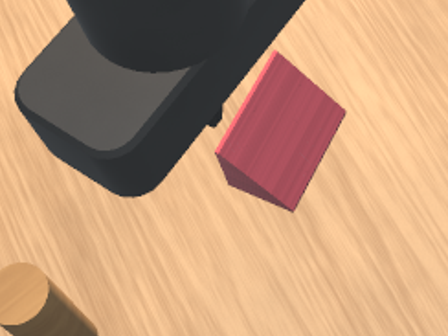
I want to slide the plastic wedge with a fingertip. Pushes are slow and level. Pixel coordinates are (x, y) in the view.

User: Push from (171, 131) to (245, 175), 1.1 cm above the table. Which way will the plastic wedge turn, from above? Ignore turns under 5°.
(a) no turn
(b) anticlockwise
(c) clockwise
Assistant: b
